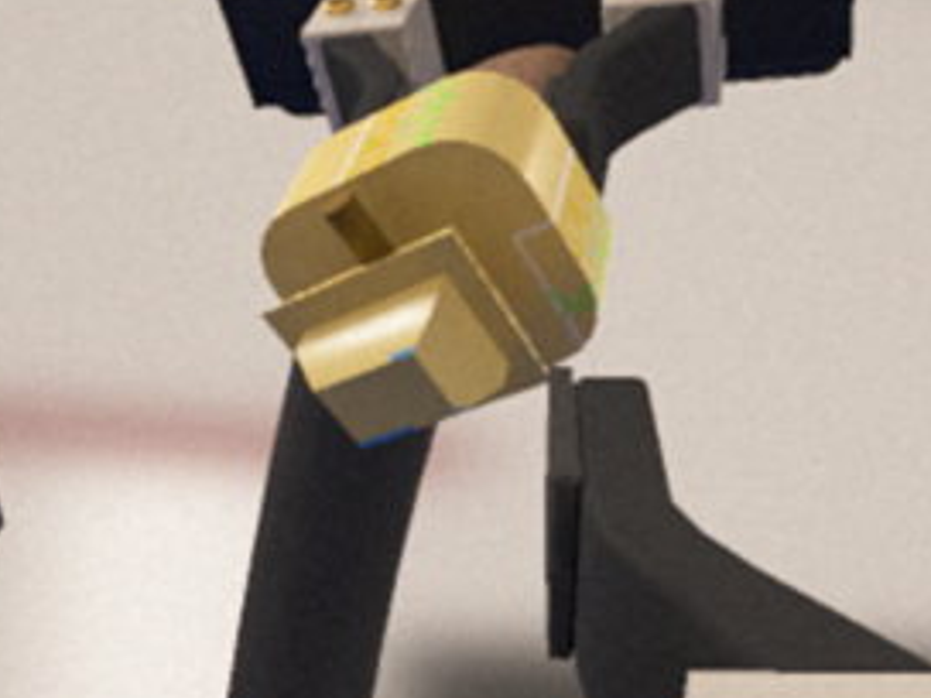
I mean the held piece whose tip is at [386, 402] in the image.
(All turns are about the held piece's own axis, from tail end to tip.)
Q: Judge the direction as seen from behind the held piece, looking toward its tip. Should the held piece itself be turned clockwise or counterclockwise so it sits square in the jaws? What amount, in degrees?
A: counterclockwise, 21°
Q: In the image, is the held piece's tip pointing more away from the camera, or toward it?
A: toward
